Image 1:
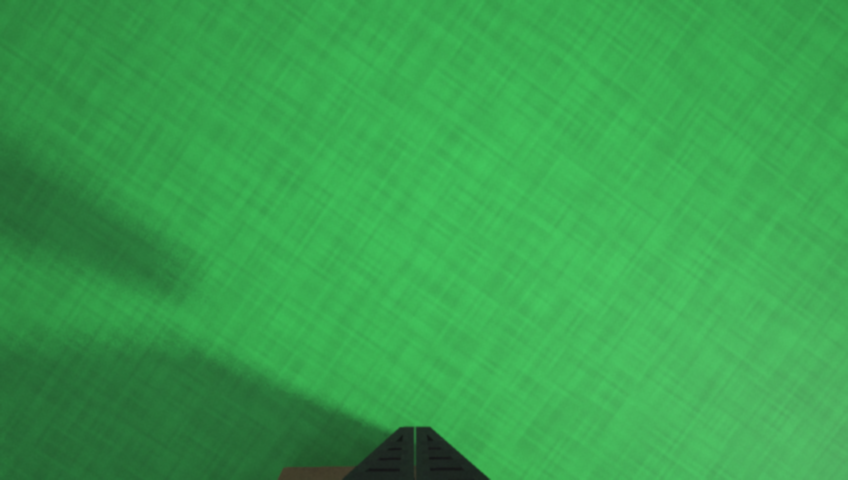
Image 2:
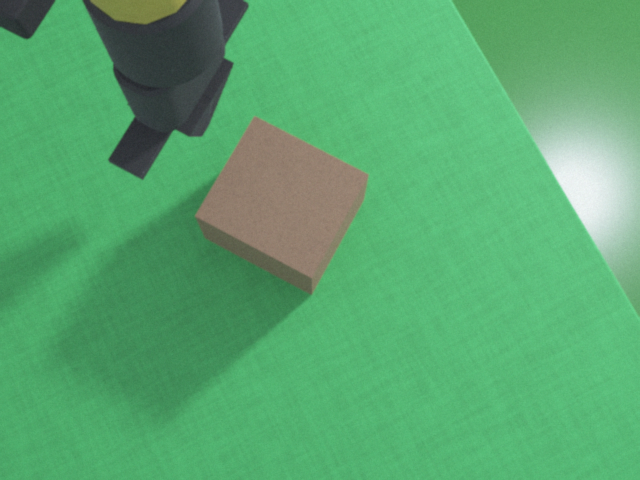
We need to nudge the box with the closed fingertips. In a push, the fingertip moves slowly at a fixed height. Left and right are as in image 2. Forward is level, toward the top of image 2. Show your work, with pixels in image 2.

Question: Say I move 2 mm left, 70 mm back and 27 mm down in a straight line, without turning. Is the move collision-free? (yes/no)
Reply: Path of the gripper's tip: [195, 125] to [193, 245]
Height above the table: 46 mm to 19 mm
After 46 mm, a finger hits the box at [197, 212].
Answer: no
